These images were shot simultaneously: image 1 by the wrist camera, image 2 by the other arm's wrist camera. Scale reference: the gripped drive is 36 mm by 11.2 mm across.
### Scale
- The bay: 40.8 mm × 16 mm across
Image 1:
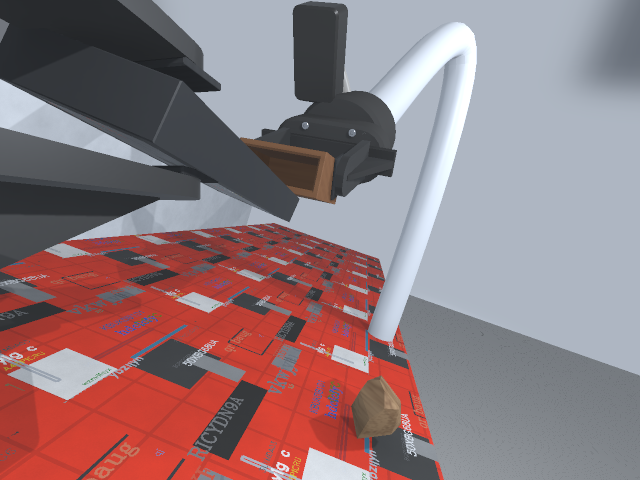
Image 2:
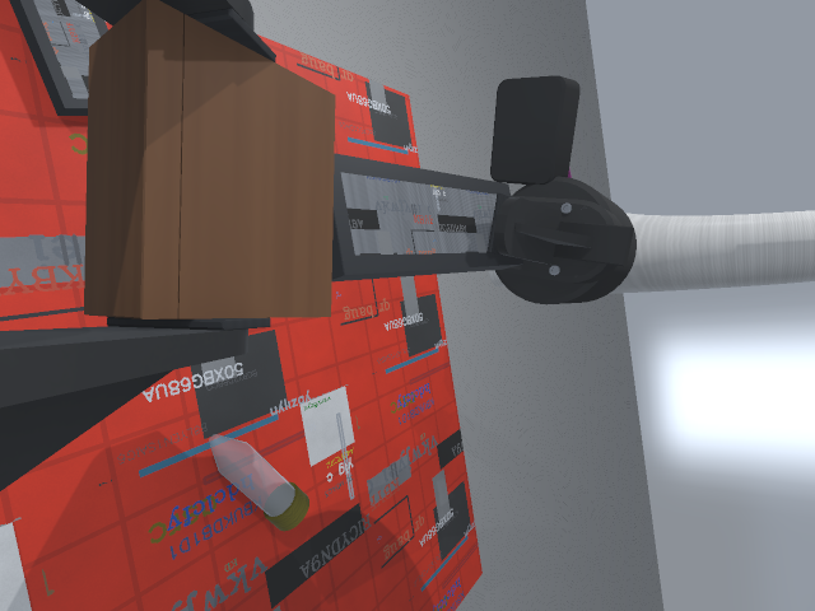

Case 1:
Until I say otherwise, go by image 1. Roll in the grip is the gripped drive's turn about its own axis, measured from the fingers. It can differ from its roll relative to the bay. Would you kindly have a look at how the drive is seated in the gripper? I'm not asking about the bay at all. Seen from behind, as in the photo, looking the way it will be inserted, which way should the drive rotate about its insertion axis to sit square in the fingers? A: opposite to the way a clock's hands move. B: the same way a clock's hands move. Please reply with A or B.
A
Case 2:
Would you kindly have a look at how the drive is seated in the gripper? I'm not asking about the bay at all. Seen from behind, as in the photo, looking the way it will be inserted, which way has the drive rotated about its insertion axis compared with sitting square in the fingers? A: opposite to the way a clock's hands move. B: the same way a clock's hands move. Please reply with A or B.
B
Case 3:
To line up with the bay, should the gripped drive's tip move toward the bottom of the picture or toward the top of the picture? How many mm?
up, 15 mm
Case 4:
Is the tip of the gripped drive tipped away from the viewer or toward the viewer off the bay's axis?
away
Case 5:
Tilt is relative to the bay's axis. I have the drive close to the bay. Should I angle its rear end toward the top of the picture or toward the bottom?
Bottom
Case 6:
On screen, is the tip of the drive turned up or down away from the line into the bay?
down
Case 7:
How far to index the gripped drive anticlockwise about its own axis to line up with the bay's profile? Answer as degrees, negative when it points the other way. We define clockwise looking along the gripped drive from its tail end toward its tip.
+10
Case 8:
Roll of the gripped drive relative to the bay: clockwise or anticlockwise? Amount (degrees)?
clockwise, 10°
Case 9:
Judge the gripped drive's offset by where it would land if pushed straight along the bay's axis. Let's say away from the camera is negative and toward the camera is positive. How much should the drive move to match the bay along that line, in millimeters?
-5 mm
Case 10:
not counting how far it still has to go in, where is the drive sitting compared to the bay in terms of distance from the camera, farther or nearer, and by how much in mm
nearer, 5 mm
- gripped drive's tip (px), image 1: x=258, y=195
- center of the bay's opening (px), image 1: x=277, y=167
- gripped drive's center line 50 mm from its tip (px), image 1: x=207, y=161
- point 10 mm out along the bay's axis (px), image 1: x=268, y=163
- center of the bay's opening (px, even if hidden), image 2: x=299, y=212
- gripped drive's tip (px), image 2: x=322, y=218
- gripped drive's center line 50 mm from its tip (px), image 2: x=435, y=224
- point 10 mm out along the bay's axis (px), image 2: x=331, y=219
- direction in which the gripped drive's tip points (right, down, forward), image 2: [-0.70, 0.10, -0.71]
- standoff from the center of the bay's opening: 22 mm
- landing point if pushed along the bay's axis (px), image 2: x=258, y=204
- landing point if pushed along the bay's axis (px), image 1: x=277, y=199
